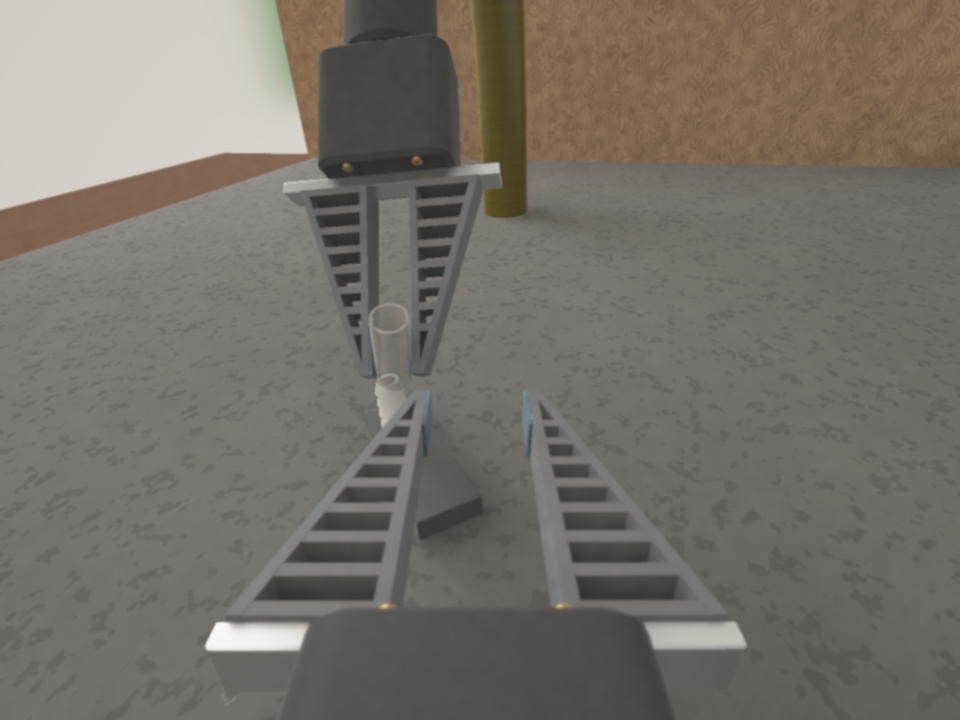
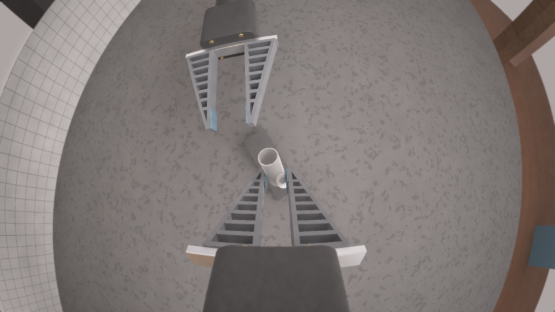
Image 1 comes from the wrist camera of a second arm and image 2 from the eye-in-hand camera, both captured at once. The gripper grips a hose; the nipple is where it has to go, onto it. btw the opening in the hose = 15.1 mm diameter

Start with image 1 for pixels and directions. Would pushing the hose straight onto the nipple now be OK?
No. Tilt the hose's tail end 21.6° farther from the camera, pivoting on its leading end. Shift the hose 3.8 mm left and 2.7 mm farther from the camera. Then push it straight on.
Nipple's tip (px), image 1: (387, 380)
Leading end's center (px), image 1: (395, 376)
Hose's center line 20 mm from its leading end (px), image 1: (392, 351)
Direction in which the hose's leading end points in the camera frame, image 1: [-0.07, 0.61, 0.79]
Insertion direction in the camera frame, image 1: [0.05, 0.85, 0.53]
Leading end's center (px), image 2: (278, 178)
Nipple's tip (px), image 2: (282, 180)
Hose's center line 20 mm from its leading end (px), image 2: (273, 169)
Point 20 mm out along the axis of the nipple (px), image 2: (282, 178)
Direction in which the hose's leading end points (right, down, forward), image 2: [0.19, 0.51, 0.84]
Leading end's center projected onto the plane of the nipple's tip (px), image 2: (278, 178)
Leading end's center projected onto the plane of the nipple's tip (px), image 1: (396, 381)
